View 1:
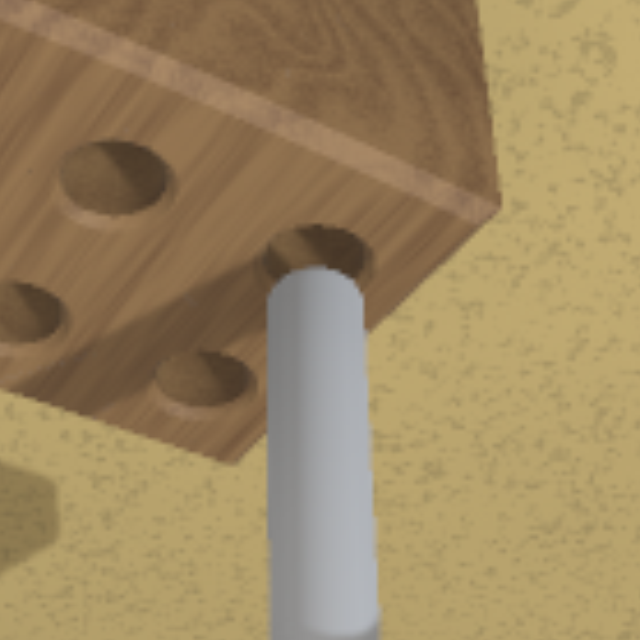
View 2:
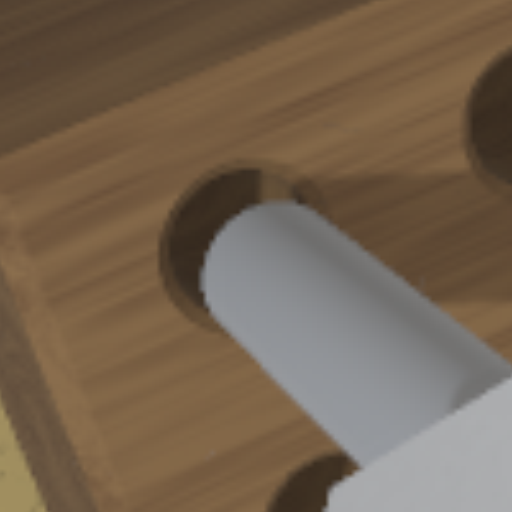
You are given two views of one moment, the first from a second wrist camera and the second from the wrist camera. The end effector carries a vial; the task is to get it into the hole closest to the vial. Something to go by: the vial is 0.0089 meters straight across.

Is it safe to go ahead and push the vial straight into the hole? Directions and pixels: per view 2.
Yes. It's lined up and straight, so guide it straight in.
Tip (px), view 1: (314, 296)
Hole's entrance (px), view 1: (314, 267)
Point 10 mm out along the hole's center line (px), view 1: (316, 347)
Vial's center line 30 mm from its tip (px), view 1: (322, 568)
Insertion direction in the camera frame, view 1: [-0.06, -0.89, 0.45]
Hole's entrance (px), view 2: (247, 247)
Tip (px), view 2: (267, 267)
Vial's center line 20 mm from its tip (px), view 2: (395, 381)
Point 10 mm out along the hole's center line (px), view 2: (304, 298)
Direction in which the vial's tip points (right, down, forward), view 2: [-0.43, -0.40, 0.81]
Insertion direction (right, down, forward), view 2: [-0.43, -0.40, 0.81]
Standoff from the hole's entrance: 3.8 mm
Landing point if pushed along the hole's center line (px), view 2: (246, 248)
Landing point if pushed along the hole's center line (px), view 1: (314, 266)
